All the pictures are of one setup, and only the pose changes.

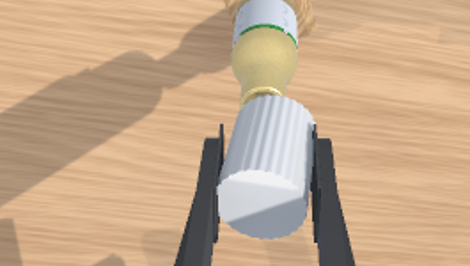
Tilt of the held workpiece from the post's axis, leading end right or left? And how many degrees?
right, 8 deg
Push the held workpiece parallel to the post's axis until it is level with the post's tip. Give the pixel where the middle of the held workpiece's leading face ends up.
(276, 81)

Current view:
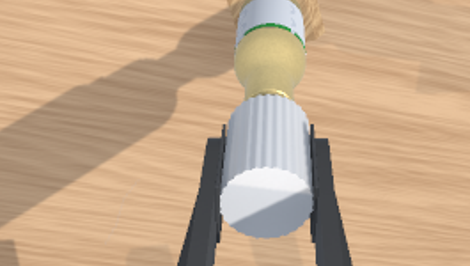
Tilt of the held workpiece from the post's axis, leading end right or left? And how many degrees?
0 deg
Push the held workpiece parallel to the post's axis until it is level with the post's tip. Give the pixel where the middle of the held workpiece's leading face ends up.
(268, 110)

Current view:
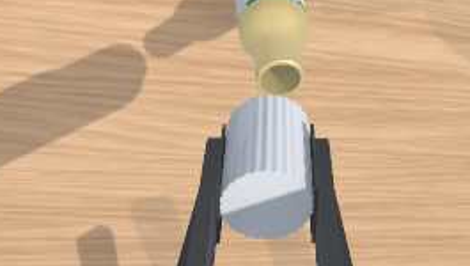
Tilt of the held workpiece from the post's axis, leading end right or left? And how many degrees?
right, 5 deg
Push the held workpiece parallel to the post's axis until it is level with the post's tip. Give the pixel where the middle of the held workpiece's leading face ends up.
(264, 89)

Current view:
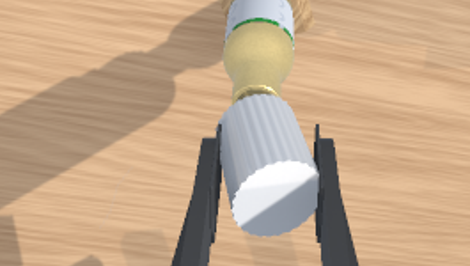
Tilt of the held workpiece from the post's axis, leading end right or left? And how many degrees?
left, 14 deg
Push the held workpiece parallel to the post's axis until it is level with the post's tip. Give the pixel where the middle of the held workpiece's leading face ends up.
(256, 103)

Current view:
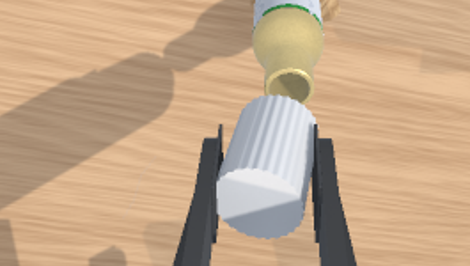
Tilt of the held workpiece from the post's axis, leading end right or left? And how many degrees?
right, 11 deg
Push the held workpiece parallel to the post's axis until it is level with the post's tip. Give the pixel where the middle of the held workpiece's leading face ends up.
(278, 99)

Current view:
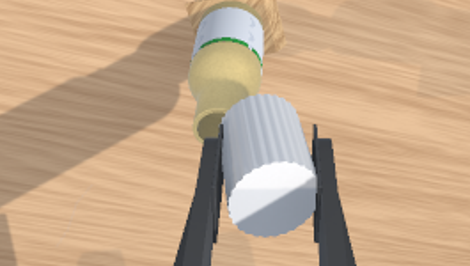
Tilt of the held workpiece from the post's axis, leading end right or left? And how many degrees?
left, 10 deg
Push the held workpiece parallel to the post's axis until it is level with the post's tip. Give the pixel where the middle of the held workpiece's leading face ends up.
(259, 120)

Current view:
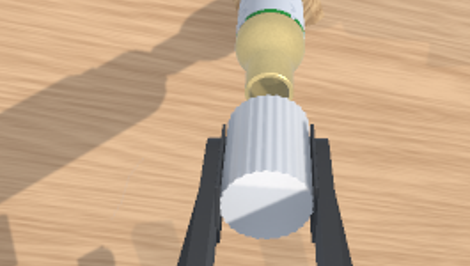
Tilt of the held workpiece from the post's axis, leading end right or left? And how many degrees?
0 deg
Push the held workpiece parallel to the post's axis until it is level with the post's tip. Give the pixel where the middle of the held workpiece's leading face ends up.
(269, 93)

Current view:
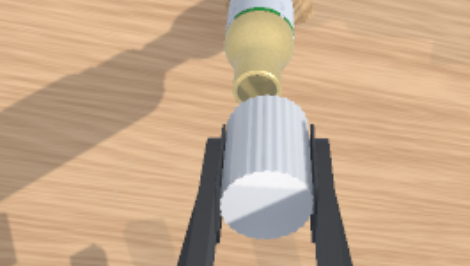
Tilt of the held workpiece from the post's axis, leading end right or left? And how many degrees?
left, 1 deg
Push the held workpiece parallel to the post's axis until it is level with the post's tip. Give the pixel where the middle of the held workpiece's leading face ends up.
(268, 91)
